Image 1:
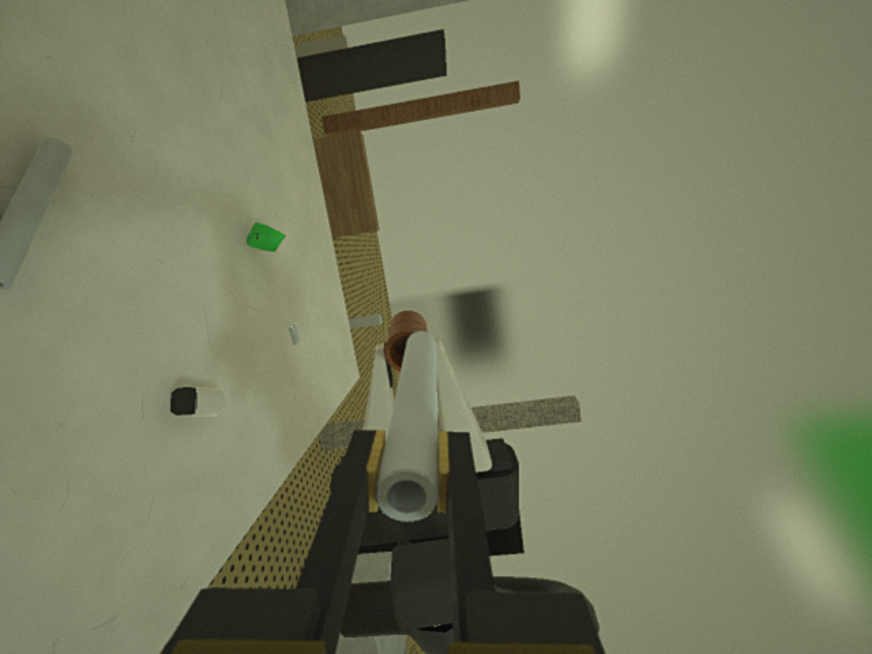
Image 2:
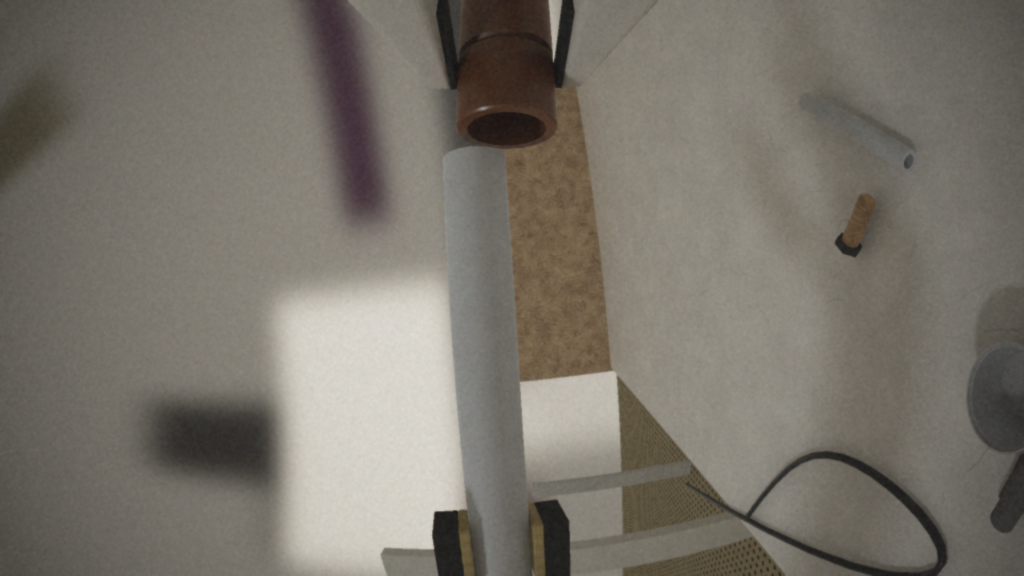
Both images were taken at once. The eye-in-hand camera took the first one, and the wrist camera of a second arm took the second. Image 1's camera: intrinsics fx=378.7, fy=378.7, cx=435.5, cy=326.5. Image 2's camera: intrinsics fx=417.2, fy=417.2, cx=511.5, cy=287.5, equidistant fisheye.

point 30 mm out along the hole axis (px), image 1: [406, 379]

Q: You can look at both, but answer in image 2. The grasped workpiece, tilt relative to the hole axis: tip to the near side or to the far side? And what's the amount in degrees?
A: near side, 1.2°

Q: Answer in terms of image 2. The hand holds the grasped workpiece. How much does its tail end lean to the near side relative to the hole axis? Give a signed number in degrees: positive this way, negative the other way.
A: -1.2

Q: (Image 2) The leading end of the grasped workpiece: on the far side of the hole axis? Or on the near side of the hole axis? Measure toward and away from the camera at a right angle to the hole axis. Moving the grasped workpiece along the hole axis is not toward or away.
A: far side

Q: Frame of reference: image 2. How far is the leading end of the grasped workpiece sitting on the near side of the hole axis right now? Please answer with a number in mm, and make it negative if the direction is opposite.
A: -5
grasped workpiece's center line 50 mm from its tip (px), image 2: [488, 390]
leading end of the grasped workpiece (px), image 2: [474, 158]
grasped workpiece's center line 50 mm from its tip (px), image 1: [416, 394]
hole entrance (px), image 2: [506, 130]
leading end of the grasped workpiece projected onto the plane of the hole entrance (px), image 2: [474, 139]
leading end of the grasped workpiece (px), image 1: [421, 345]
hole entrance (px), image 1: [407, 352]
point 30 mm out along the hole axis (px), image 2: [508, 270]
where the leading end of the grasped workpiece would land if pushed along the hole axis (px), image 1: [421, 342]
